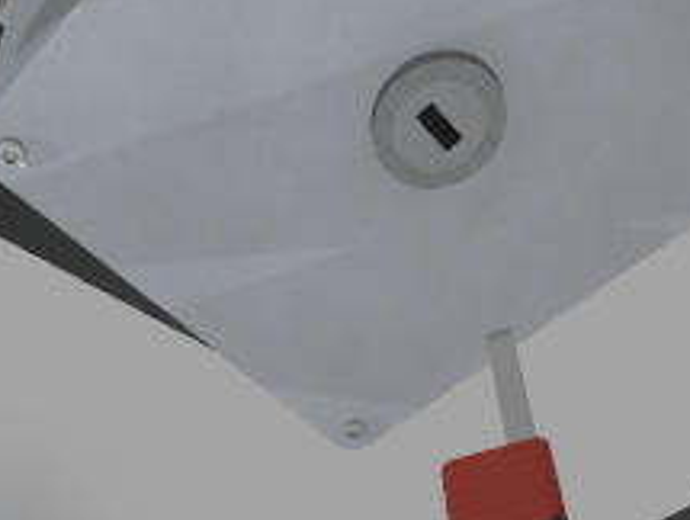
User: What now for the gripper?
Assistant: Turn the held key 23 degrees counterclockwise, as seen from its back end. Shift the held key 0.002 m left and 0.001 m farther from the camera. Then push it straight in.
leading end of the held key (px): (499,338)
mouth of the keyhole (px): (439,127)
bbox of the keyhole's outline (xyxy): [414, 101, 463, 151]
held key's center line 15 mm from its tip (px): (519,430)
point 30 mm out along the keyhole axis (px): (463,252)
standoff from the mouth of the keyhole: 0.049 m
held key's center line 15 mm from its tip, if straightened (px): (519,430)
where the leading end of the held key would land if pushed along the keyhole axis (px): (452,113)
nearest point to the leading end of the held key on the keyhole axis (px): (483,352)
